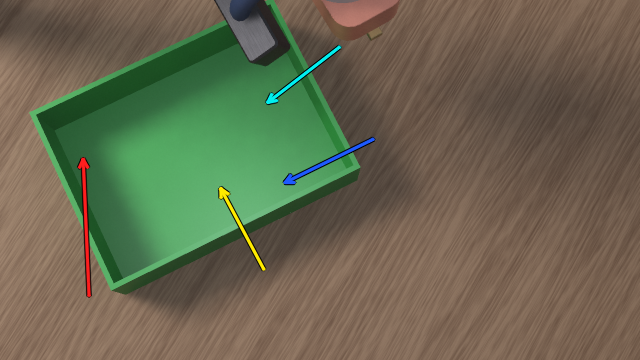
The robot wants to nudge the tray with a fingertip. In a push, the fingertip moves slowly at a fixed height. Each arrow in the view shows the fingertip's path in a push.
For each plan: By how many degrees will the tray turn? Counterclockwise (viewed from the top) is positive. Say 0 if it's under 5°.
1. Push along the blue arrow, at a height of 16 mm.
-13
